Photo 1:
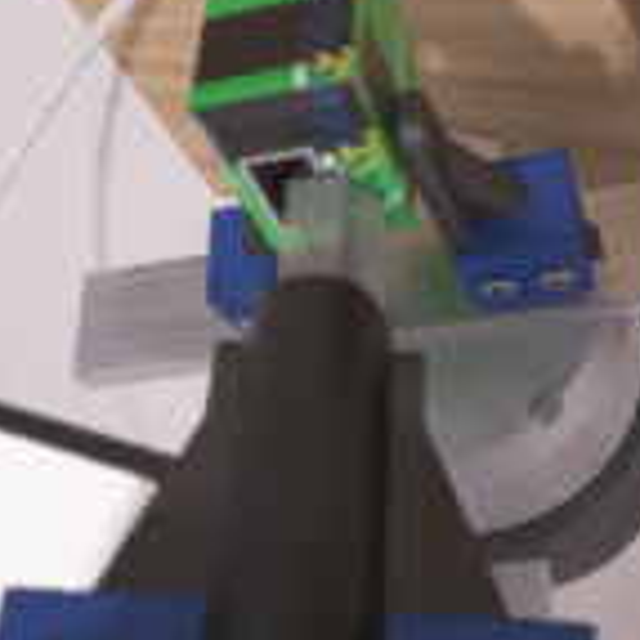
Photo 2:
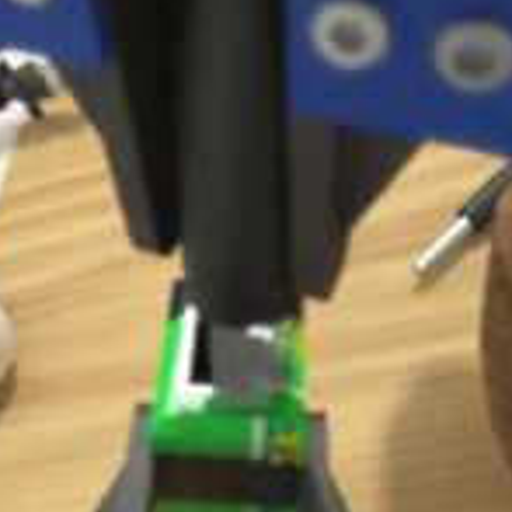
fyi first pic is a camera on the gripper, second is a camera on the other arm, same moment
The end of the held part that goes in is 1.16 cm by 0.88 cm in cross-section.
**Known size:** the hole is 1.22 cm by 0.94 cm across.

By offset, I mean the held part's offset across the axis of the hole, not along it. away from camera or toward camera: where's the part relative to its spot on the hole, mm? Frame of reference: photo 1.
away from camera, 1.9 mm

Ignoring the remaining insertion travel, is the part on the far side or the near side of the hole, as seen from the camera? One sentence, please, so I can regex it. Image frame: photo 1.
It is on the far side.

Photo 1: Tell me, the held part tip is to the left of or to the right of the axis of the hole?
right

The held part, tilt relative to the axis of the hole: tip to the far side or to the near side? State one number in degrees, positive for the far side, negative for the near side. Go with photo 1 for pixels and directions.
+2

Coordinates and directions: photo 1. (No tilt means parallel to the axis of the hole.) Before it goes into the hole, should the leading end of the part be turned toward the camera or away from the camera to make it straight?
toward

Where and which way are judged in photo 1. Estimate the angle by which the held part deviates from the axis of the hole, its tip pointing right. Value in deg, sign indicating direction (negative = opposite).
+1
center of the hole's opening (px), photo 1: [294, 192]
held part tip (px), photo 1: [333, 209]
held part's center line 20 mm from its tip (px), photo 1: [320, 359]
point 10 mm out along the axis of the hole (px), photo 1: [288, 266]
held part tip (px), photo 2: [244, 370]
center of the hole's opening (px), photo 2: [218, 349]
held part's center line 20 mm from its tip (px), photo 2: [246, 242]
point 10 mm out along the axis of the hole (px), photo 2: [217, 293]
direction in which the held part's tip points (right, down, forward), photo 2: [-0.01, 0.75, 0.66]
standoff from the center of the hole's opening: 0.4 mm
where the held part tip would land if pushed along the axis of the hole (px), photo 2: [244, 372]
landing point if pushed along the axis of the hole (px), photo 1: [333, 206]
